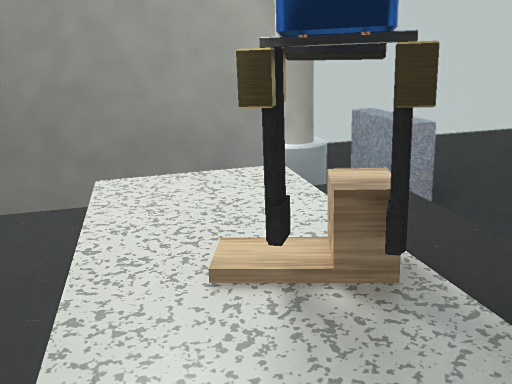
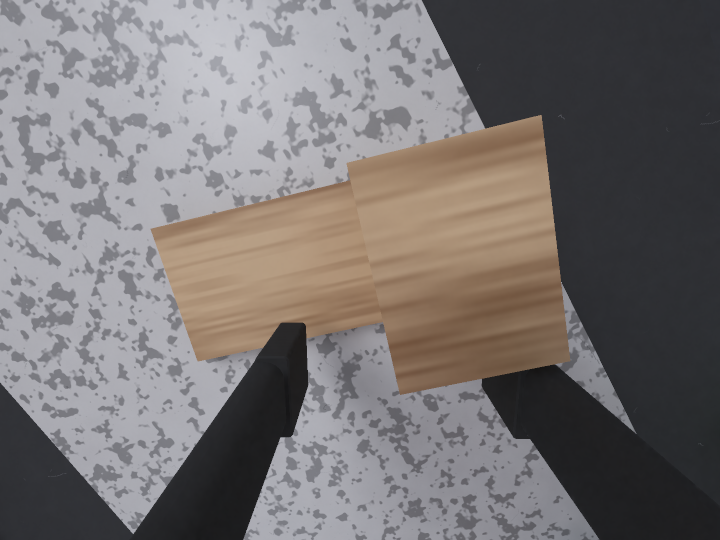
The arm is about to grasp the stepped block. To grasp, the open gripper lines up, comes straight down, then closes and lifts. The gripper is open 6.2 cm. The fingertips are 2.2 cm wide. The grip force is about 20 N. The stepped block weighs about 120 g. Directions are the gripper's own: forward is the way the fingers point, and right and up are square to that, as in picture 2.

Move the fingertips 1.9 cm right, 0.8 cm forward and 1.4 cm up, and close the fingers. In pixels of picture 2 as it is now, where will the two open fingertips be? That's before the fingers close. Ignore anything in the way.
[361, 310] and [531, 310]

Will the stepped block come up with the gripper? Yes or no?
Yes

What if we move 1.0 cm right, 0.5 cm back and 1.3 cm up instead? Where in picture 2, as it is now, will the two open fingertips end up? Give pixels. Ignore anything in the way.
[334, 326] and [523, 327]

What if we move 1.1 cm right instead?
[339, 355] and [516, 356]
